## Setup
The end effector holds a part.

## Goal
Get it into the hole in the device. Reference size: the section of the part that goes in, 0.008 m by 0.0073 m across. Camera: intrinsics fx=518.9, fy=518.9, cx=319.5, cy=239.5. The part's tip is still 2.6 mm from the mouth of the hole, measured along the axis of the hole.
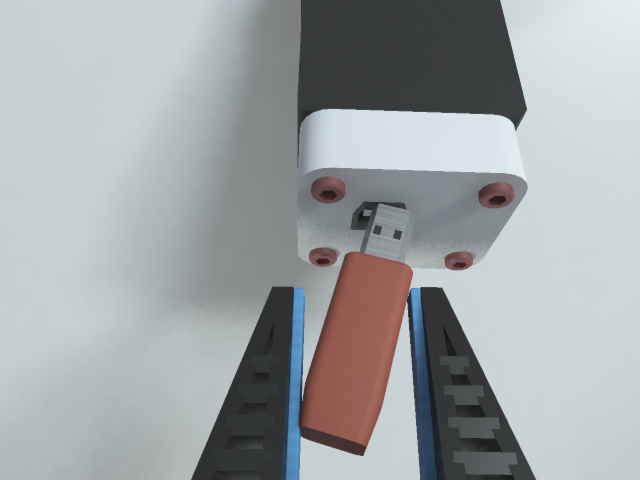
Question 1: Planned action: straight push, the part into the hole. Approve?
Not yet. Tilt the part's back end 16 deg right and 3 deg to the far side, pivoting on its leading end. Turn it 3 deg clockwise, as seen from its back end. Move the part 2.3 mm left and 3.7 mm to the far side. Then push it straight in.
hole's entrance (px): [380, 216]
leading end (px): [392, 217]
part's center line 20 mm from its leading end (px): [366, 315]
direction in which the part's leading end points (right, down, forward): [0.29, -0.83, 0.48]
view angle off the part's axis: 56 deg
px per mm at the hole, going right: 5.2
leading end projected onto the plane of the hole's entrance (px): [392, 205]
